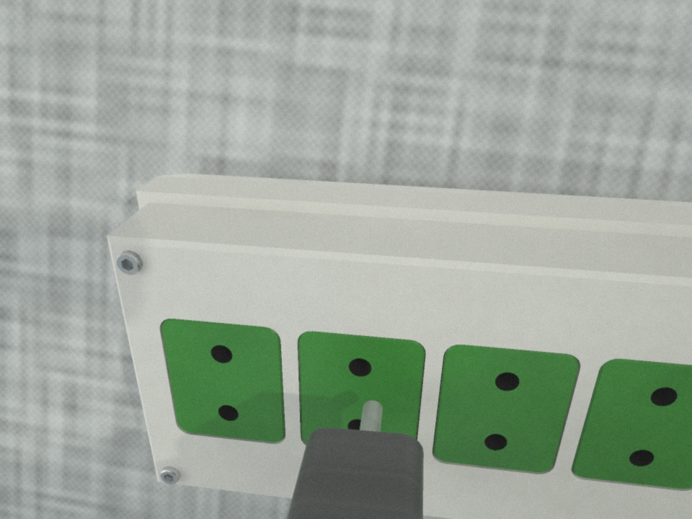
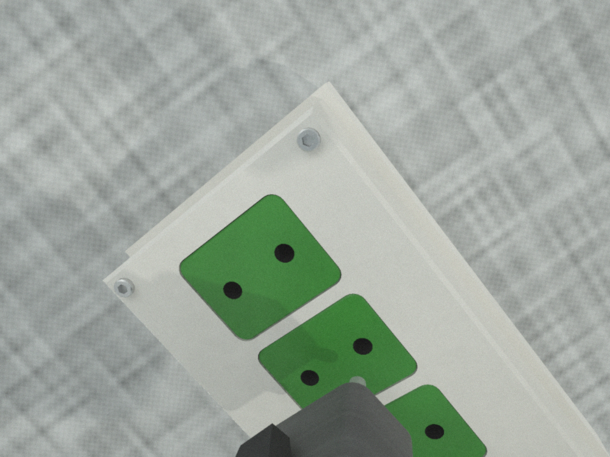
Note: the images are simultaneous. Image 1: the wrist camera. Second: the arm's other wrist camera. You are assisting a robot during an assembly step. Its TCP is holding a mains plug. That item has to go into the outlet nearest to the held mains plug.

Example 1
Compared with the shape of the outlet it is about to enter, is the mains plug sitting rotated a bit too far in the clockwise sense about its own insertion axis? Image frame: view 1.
No
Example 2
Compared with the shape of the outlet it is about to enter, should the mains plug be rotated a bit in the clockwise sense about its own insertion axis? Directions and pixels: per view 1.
Yes
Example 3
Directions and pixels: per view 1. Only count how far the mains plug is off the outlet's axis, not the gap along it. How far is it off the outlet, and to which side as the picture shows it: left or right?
5 mm to the right
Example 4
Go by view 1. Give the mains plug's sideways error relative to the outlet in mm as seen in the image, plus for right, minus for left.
+5 mm
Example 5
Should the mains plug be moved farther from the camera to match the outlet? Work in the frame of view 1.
No
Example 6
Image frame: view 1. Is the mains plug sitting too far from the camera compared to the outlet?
Yes
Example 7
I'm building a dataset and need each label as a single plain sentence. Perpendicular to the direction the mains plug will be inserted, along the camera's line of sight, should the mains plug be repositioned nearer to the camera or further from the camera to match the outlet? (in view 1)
It should be repositioned nearer to the camera.
